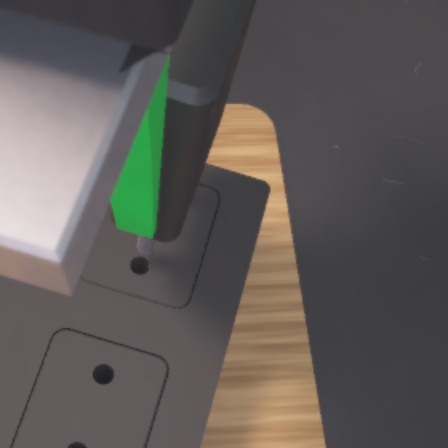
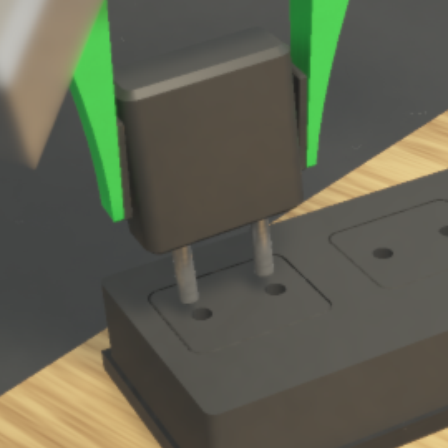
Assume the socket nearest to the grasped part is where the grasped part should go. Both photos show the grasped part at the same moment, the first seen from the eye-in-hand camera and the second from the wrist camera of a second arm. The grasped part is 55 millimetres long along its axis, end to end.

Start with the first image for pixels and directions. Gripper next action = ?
Tilt the grasped part's top 2° left and 2° towards the camera, pivoting on its bottom. Shift the grasped part 1.2 mm left and 2.1 mm towards the camera. Then slide it straight in.
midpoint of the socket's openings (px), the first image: x=151, y=232
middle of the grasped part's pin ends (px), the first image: x=157, y=215
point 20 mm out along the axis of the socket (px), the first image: x=156, y=183
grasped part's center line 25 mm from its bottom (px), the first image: x=171, y=141
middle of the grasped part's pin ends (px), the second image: x=227, y=286
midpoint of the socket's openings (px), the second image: x=238, y=301
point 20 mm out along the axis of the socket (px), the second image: x=233, y=226
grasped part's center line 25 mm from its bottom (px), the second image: x=213, y=190
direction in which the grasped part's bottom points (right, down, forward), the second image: [0.11, 0.78, 0.61]
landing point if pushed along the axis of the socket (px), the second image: x=228, y=303
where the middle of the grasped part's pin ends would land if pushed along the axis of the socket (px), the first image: x=156, y=225

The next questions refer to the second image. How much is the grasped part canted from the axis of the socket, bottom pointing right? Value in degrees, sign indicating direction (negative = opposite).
+3

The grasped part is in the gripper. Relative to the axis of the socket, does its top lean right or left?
left
